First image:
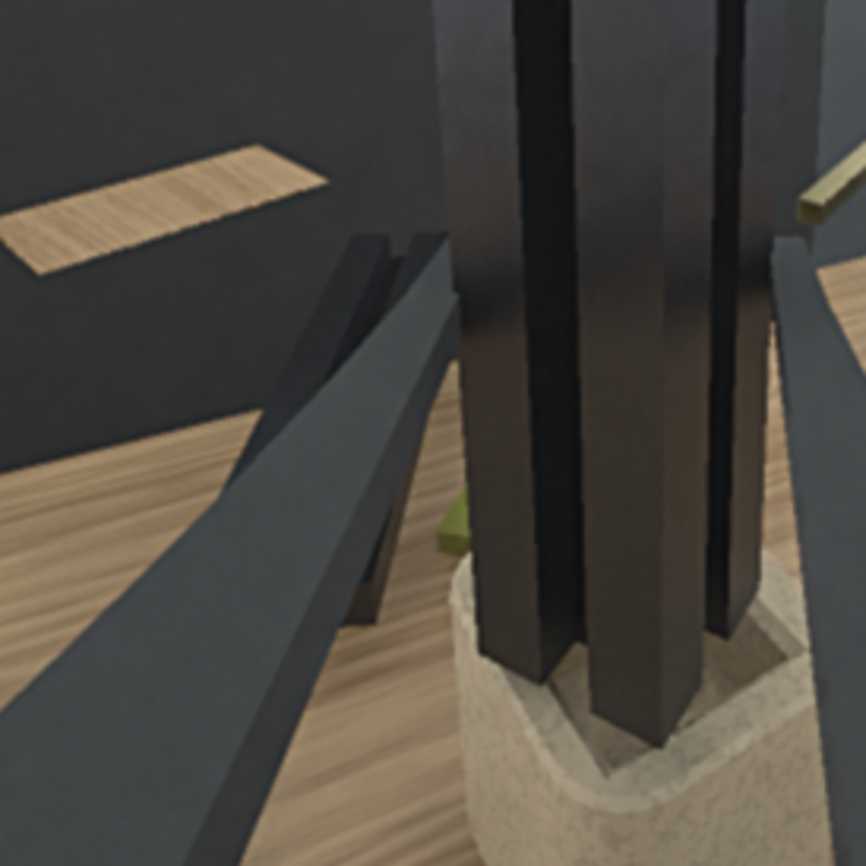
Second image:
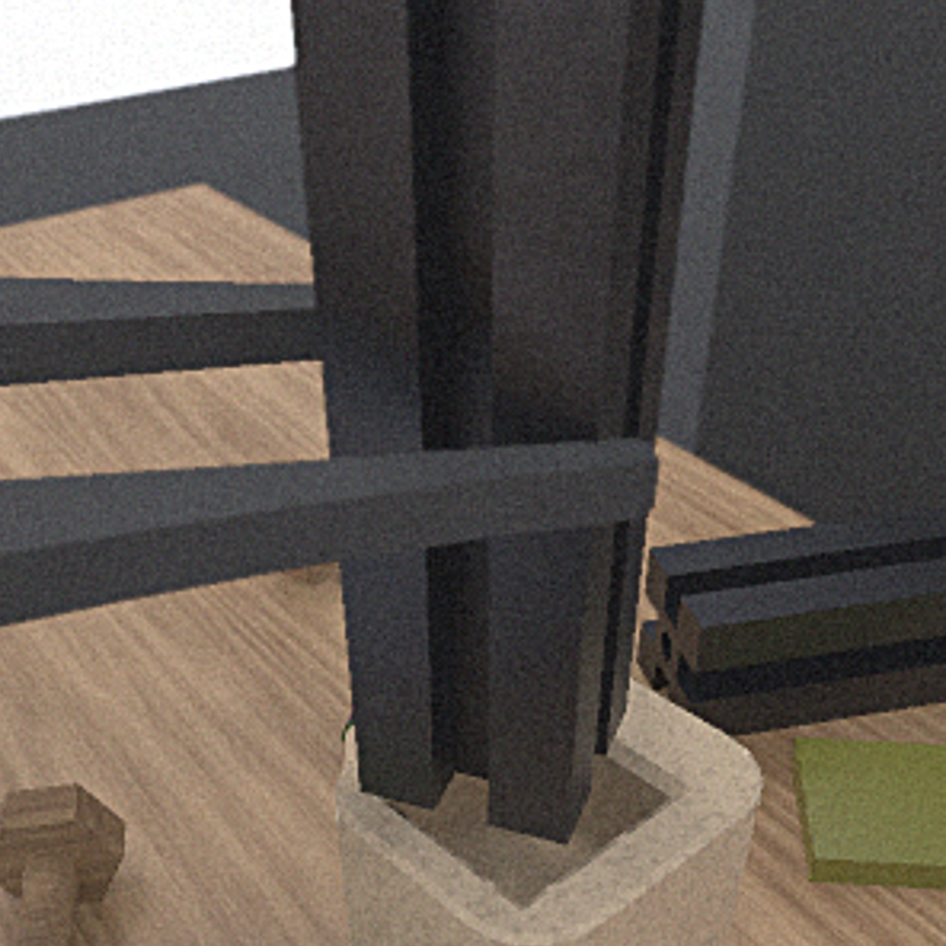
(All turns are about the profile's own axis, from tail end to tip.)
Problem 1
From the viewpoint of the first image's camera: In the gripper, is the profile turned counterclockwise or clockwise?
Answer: Clockwise

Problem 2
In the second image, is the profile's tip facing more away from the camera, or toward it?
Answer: Away
